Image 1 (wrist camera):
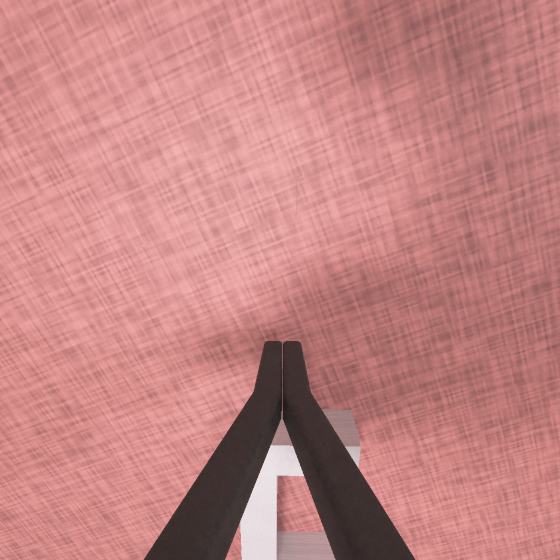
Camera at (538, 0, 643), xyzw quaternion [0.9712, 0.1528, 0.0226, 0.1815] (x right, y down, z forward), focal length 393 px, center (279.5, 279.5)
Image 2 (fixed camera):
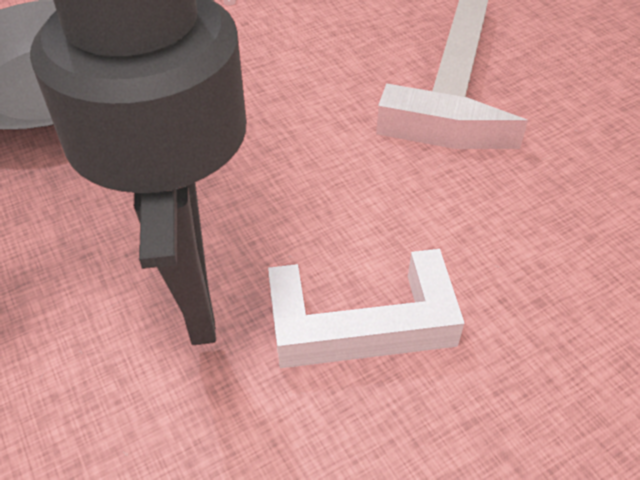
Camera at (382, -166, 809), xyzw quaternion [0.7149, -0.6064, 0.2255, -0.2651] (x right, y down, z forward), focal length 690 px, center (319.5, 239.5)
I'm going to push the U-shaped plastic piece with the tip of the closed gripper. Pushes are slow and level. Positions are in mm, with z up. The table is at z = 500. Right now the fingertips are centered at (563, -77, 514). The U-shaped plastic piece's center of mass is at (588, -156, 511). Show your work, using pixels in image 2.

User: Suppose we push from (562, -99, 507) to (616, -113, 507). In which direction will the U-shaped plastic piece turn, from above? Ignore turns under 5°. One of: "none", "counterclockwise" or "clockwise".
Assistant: Center of mass: (364, 316)
Path: (246, 347) to (292, 267)
Looking along the push, its line passes 49 mm left of the center of mass.
Pushing on the left turns it clockwise.
Answer: clockwise
